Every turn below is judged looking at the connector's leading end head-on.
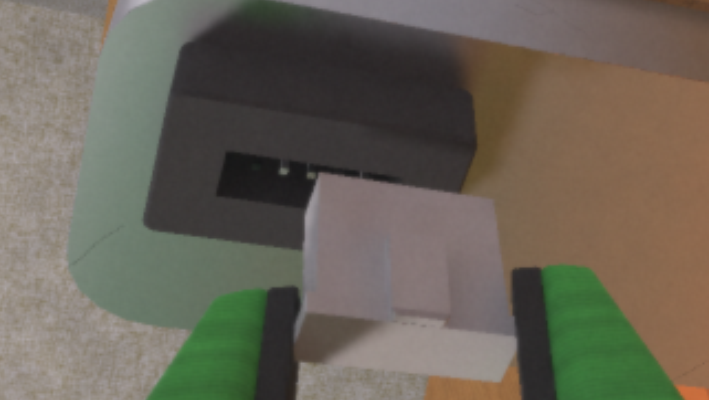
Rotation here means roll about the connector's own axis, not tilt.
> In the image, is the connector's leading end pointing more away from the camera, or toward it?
Away
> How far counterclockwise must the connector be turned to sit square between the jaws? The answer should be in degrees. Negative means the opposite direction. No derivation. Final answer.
-20
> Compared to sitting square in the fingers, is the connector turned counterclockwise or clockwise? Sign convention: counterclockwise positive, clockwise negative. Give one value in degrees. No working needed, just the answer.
20
